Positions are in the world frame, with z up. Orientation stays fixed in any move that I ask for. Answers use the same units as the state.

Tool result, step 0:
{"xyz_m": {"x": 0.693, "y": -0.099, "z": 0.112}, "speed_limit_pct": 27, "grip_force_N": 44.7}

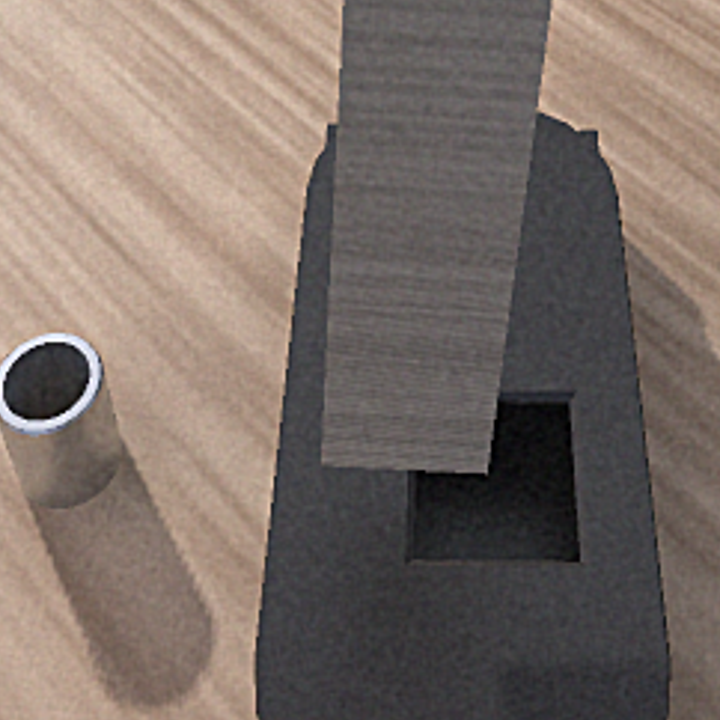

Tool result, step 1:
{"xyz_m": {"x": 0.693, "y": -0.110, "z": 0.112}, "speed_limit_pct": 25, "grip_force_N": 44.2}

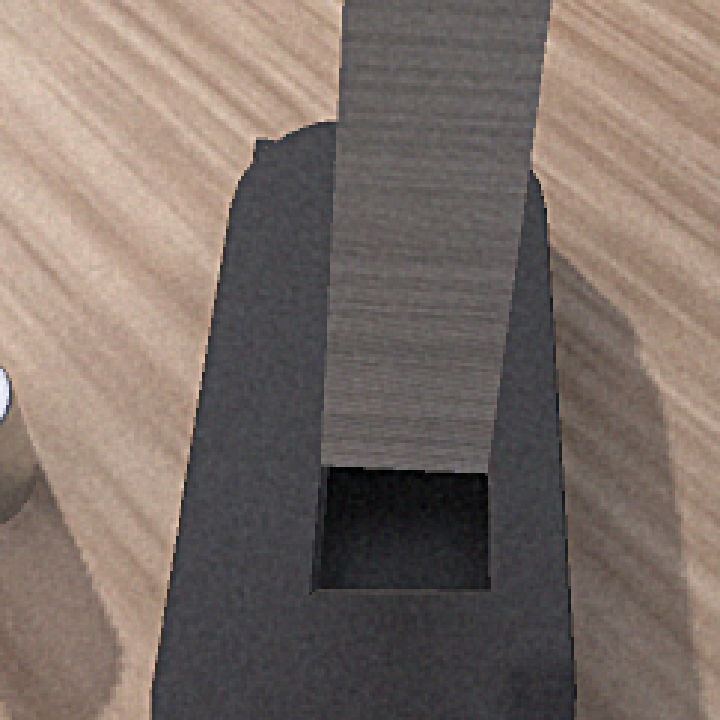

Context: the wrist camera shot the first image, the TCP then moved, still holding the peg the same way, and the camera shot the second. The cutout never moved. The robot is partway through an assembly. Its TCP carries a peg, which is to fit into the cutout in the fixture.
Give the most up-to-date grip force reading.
44.2 N
